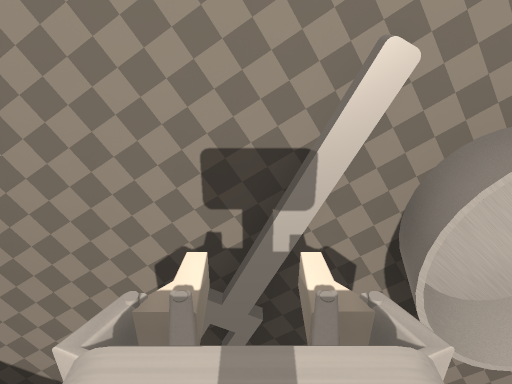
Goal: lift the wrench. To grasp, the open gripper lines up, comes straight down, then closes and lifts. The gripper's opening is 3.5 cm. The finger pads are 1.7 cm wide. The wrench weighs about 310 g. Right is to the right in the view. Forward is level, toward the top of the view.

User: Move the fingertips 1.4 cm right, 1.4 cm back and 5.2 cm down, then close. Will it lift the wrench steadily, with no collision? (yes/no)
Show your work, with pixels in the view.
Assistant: Open fingertips: (247, 226) and (313, 226)
Their height above the table: 0.5 cm
Way in: clear.
The fingers overlap it by 0.5 cm from their tips.
Width at the pads: 2.5 cm
Once gripped, the pads press on it head-on.
Weight: about 310 g
Center of mass: (277, 238), 0.9 cm horizontally from the middle of where it's gripped
The pads can hold that.
Answer: yes

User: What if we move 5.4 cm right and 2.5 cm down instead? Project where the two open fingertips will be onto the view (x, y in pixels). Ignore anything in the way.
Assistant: (334, 233) and (413, 233)

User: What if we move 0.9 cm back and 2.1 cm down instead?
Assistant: (215, 254) and (293, 254)

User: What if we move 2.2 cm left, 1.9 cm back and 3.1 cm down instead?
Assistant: (173, 259) and (245, 259)

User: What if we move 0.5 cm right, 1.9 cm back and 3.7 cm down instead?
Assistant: (228, 250) and (298, 250)

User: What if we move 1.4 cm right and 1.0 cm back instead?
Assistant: (244, 288) and (332, 288)

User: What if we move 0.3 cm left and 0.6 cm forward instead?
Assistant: (200, 257) and (292, 257)

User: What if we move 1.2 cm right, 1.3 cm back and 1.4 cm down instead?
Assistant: (242, 272) and (322, 272)
